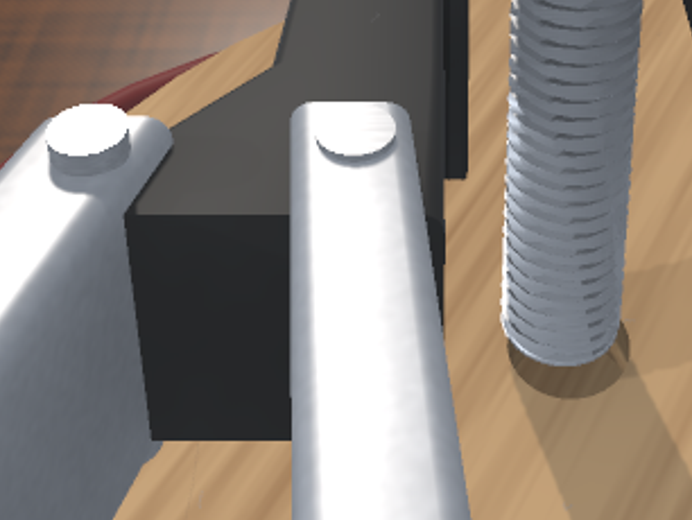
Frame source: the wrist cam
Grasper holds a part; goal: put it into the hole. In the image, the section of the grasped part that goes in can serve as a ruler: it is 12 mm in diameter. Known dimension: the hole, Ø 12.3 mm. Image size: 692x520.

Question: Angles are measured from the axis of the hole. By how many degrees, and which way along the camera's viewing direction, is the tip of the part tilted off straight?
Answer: 7° toward the camera
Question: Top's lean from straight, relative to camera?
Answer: 7° away from the camera.
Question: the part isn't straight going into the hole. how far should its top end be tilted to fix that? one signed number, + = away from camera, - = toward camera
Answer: -7°
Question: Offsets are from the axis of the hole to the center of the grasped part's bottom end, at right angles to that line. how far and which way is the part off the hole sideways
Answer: 0.8 mm left
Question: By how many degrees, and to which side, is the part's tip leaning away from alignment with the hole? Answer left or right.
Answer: 3 degrees, left
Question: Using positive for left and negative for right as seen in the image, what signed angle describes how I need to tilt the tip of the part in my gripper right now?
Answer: -3°
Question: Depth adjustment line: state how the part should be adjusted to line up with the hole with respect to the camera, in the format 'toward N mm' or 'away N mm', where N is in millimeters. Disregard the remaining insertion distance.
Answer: toward 0.7 mm
